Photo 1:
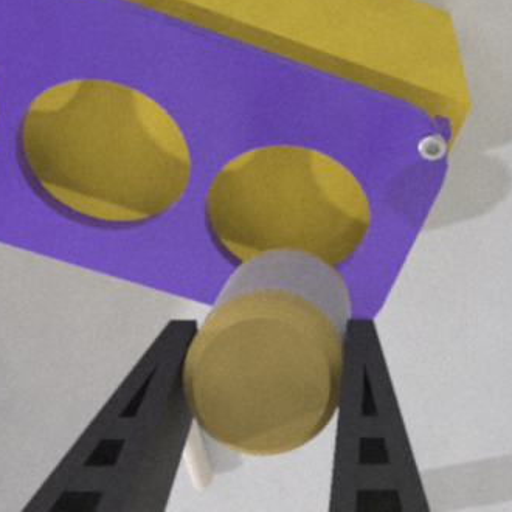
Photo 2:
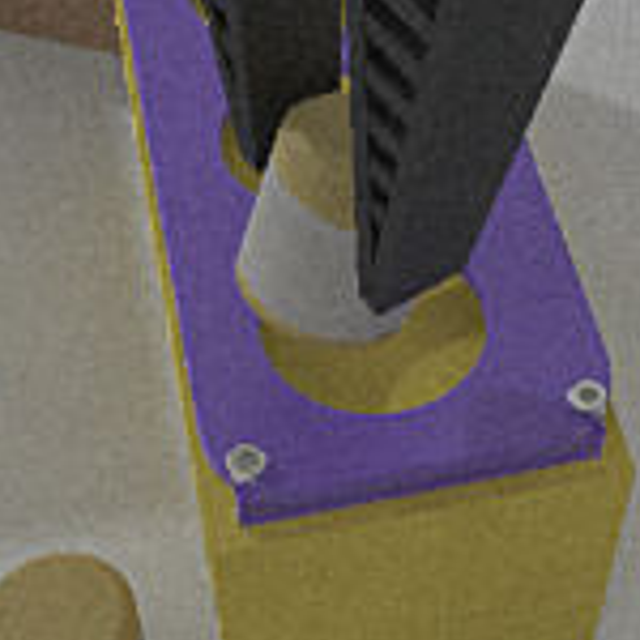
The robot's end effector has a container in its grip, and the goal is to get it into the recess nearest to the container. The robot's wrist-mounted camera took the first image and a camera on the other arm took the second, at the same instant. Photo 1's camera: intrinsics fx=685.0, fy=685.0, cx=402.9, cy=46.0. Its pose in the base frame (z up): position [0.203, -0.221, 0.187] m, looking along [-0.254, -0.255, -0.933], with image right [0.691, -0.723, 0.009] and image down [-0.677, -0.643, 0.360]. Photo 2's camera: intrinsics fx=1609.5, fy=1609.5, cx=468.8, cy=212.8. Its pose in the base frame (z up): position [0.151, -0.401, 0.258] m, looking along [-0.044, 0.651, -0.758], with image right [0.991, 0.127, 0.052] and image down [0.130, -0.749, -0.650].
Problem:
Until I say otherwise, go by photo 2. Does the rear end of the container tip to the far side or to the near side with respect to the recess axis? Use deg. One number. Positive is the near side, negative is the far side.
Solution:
-9

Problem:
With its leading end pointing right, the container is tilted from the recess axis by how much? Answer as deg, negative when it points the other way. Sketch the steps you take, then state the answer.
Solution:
Leading end at [319, 296]
10 mm back along its center line: [339, 242]
If it were straight, that would be at [318, 249]
The difference has a component of 21.6 px right
At about 7.63 px/mm, that's 21.6 / 7.63 = 2.8 mm
Its rear end leans asin(2.8 / 10) = 16° that way, so its leading end points left
=> -16

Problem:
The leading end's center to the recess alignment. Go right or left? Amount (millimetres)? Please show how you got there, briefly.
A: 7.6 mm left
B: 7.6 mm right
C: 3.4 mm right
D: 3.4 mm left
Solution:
Leading end at [319, 296], recess at [373, 317]
Gap along the axis ≈ 13.9 mm
Pushed straight in, it lands at [321, 355]
Its miss has a component of 52.8 px left
Scale that way ≈ 6.97 px/mm
Offset = 52.8 / 6.97 = 7.6 mm
=> B

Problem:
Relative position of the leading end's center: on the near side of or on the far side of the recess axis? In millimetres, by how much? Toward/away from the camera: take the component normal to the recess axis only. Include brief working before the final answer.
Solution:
Photo 2: leading end at [319, 296], recess at [373, 317]
Photo 1: leading end at [287, 306], recess at [287, 218]
Let g be the gap along the axis, d the offset away from photo 2's camera, and s the offset to the right in photo 2
s ≈ -7.6 mm
In photo 2 it looks 2.9 mm out along the axis: 0.6 g + 0.8 d + 0.02 s = 2.9
In photo 1 it looks 15.7 mm out along the axis: 0.59 g - 0.25 d - 0.77 s = 15.7
Solving: g = 13.9 mm, d = -6.6 mm
=> near side, 6.6 mm
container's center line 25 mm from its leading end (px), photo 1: [264, 375]
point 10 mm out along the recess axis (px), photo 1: [279, 249]
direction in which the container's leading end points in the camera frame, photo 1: [-0.03, -0.04, 1.00]
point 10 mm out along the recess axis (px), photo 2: [374, 274]
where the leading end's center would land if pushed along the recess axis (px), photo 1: [297, 258]
